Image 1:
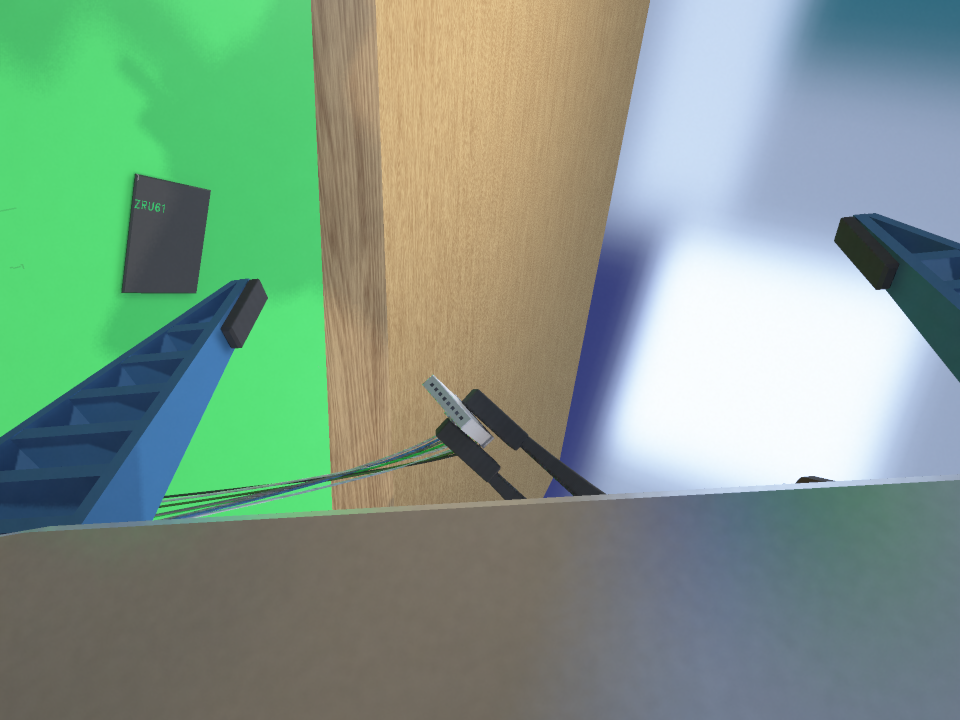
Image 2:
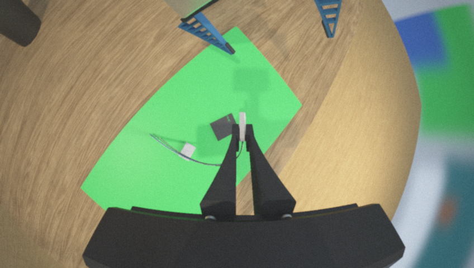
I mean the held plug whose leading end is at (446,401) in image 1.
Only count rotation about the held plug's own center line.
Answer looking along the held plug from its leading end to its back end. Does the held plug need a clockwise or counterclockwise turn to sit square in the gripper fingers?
counterclockwise

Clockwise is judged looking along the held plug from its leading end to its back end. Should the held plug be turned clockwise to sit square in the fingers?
no

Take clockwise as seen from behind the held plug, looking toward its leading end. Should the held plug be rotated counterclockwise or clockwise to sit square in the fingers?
clockwise
